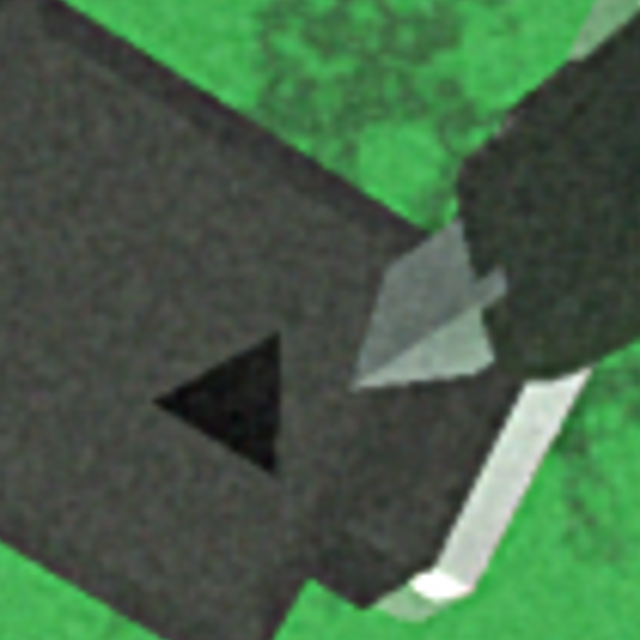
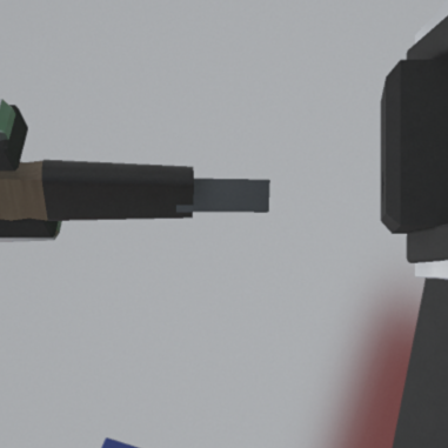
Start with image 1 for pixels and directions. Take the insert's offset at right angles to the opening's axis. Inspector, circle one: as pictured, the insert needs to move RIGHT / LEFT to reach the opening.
Left
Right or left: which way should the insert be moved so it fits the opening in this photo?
left
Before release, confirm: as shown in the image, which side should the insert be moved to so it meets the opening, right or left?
Left
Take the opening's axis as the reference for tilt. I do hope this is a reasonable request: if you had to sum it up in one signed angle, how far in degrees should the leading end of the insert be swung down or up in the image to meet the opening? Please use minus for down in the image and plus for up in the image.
+11°
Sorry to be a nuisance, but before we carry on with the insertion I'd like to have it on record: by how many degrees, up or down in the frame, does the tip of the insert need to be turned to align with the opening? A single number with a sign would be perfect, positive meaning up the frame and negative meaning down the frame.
+11°
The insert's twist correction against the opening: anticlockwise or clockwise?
The twist correction is clockwise.
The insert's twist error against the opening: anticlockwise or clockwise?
The twist error is anticlockwise.
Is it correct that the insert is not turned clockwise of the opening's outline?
Yes
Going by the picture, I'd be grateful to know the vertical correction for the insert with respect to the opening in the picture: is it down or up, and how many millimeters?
Down, 2 mm
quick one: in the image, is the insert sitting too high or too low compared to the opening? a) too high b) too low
a
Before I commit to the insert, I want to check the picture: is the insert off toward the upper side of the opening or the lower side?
It's off toward the upper side in the picture.
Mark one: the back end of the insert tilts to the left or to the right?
right
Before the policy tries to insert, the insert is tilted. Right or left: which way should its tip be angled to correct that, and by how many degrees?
Right, 7 degrees
